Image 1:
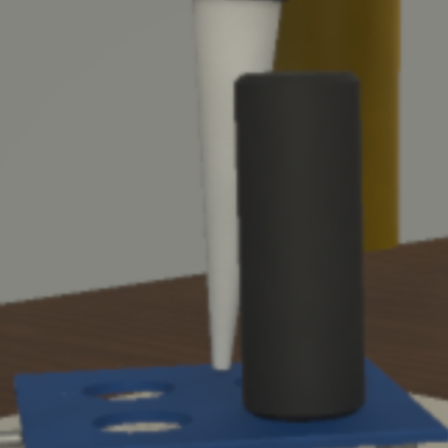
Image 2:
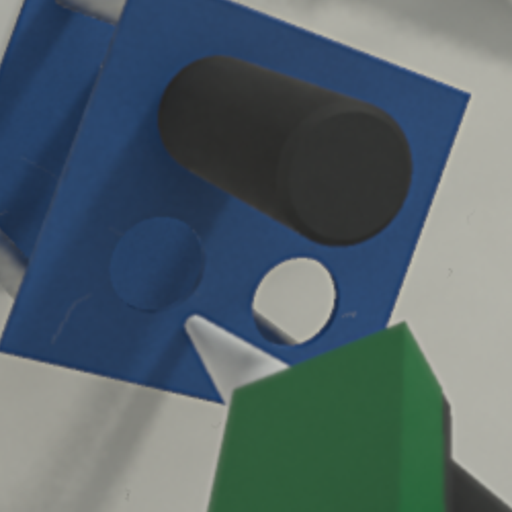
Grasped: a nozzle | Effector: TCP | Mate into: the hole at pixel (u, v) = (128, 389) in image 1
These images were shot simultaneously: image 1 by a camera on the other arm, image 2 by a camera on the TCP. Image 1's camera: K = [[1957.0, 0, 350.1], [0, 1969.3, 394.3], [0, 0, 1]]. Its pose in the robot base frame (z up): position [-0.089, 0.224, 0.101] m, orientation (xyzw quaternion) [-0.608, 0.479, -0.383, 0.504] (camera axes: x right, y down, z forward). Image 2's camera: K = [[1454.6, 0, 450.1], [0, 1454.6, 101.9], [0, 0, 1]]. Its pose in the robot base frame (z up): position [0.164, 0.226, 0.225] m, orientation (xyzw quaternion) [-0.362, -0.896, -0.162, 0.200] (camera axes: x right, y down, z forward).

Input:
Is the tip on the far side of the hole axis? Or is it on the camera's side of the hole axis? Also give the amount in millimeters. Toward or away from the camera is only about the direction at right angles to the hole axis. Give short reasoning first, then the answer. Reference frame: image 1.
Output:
Image 1: tip at (221, 367), hole at (128, 389)
Image 2: tip at (194, 324), hole at (296, 303)
Let g be the gap along the axis, d the offset away from image 1's camera, and s the offset to the right in image 1
s ≈ 12.6 mm
In image 1 it looks 2.4 mm out along the axis: 0.98 g + 0.19 d = 2.4
In image 2 it looks 9.5 mm across the axis (down is positive): 0.98 d + 0.19 s = 9.5
Solving: g = 1.0 mm, d = 7.3 mm
Answer: 7.3 mm to the far side

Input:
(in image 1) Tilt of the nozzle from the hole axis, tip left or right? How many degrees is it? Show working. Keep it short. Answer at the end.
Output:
Tip at (221, 367)
30 mm back along its center line: (230, 146)
If it were straight, that would be at (214, 146)
The difference has a component of 16.3 px right
At about 7.48 px/mm, that's 16.3 / 7.48 = 2.2 mm
Its tail end leans asin(2.2 / 30) = 4° that way, so its tip points left
Answer: 4 degrees left

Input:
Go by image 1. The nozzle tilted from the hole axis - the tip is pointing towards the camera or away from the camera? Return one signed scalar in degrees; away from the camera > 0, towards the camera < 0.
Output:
-1

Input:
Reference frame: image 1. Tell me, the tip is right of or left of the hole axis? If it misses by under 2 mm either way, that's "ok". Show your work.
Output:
Tip at (221, 367), hole at (128, 389)
Gap along the axis ≈ 1.1 mm
Pushed straight in, it lands at (221, 375)
Its miss has a component of 93.7 px right
Scale that way ≈ 7.45 px/mm
Offset = 93.7 / 7.45 = 12.6 mm
Answer: right
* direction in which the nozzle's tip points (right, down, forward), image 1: [-0.05, 0.98, 0.18]
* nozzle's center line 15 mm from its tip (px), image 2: (227, 357)
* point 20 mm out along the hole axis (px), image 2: (360, 347)
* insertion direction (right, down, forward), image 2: [-0.48, -0.14, 0.87]
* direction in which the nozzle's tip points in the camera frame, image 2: [-0.41, -0.12, 0.90]
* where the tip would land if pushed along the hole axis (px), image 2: (191, 322)
